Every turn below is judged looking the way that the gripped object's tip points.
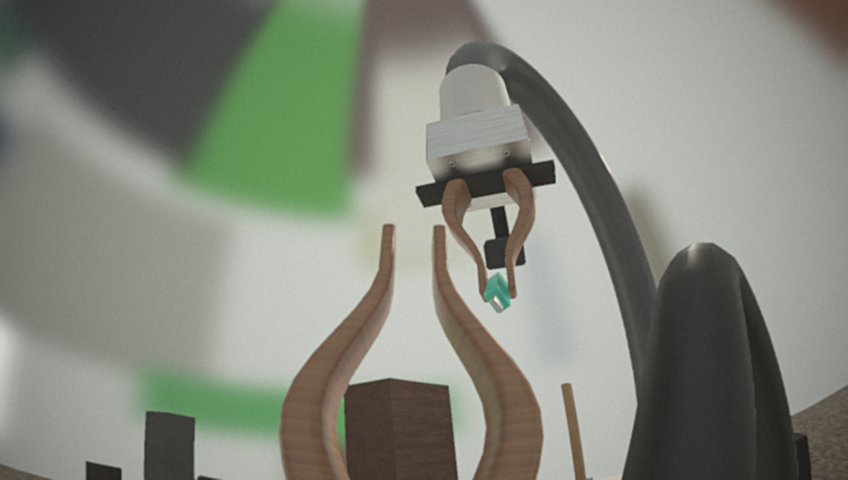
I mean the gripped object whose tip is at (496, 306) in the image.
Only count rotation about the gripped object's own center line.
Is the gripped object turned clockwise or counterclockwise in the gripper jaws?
Clockwise
